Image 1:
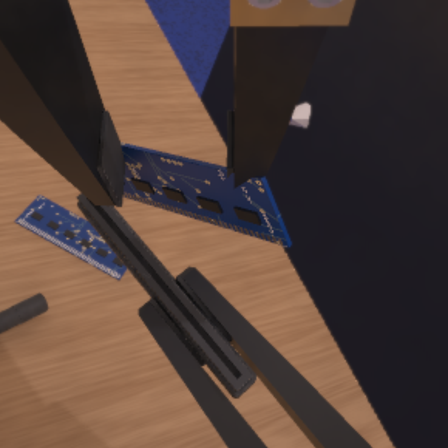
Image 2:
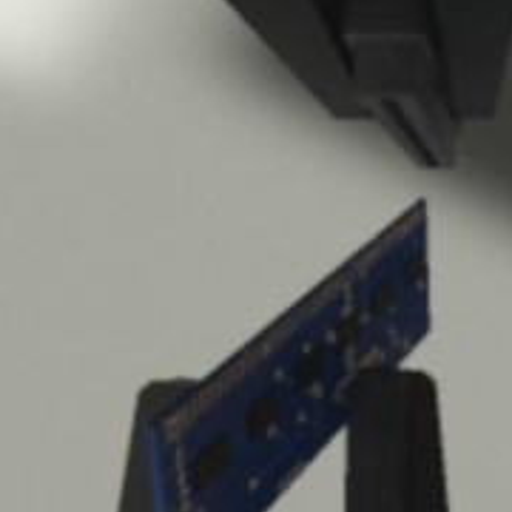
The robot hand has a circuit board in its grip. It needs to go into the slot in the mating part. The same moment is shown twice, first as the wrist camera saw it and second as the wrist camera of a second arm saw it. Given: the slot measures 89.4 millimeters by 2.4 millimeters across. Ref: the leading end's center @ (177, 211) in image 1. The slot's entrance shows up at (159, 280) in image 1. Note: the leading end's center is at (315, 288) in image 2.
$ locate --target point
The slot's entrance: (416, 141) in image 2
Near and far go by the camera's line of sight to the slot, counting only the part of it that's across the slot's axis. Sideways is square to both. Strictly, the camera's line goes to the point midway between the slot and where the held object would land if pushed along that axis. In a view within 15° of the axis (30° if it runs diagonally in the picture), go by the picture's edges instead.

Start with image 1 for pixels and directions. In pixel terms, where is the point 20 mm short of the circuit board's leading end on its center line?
(155, 173)

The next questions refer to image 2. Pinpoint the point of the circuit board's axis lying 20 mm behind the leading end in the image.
(321, 388)

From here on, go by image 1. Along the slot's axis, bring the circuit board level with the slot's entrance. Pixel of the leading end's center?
(183, 233)

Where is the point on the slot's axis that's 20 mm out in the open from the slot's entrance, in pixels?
(152, 267)

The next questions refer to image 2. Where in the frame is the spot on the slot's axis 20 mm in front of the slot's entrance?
(414, 258)

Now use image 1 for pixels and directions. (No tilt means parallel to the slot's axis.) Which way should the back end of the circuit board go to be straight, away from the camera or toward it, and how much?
Toward the camera, 25 degrees.

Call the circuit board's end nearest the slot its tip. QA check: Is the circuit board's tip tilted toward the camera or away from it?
The tip is tilted 25° toward the camera.

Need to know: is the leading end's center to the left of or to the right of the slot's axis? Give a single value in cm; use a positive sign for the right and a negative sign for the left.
1.42

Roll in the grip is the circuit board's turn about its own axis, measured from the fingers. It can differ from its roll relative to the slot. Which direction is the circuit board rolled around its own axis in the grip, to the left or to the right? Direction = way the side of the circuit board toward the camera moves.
Left

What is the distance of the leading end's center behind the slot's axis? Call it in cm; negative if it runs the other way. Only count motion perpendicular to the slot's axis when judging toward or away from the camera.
1.39

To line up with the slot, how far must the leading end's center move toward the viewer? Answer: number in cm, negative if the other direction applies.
1.39

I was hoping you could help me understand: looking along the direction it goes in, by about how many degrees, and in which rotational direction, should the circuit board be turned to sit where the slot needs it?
21° clockwise

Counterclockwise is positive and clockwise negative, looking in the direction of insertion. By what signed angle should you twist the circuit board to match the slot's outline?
-21°

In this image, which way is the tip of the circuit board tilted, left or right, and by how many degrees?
Right, 9 degrees

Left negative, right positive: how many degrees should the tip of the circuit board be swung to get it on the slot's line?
-9°

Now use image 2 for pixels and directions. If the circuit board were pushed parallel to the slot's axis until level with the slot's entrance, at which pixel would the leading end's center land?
(320, 147)

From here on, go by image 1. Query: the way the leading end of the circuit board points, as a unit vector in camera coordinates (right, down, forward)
[0.31, 0.66, 0.68]

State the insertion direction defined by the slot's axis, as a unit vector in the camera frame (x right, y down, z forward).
[0.02, 0.40, 0.92]

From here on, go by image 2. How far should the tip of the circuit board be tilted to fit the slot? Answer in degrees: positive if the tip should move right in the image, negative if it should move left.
+4°

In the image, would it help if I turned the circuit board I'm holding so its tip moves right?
Yes
